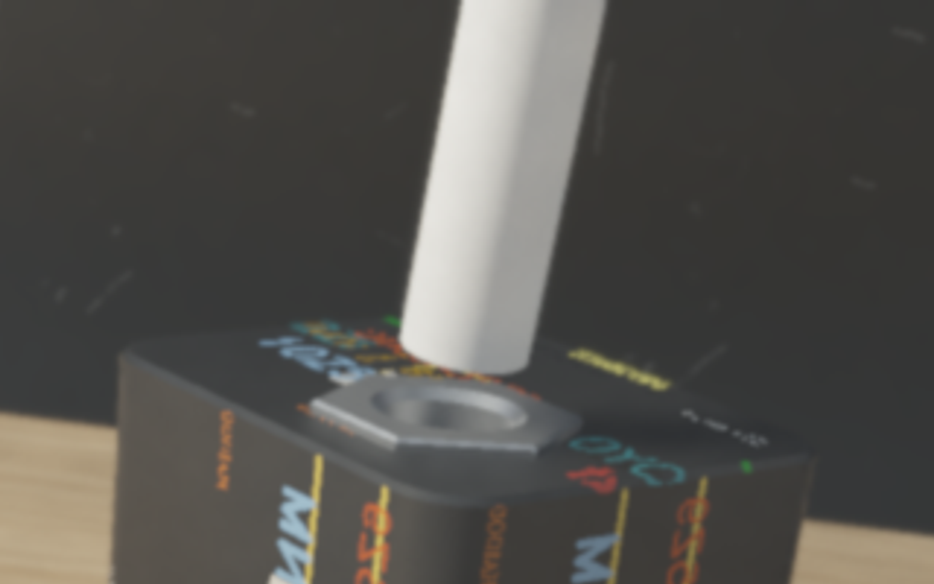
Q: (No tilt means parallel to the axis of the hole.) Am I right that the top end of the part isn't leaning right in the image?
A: No
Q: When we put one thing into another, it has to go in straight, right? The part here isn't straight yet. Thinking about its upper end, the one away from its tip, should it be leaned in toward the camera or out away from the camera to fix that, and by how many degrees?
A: Out away from the camera, 5 degrees.
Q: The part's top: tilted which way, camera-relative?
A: Toward the camera.
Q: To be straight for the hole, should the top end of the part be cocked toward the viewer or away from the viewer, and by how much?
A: Away from the viewer, 5°
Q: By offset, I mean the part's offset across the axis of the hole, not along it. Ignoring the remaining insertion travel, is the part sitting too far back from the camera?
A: No.
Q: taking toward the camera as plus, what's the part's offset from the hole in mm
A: +3.3 mm
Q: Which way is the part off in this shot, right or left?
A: It's off to the right.
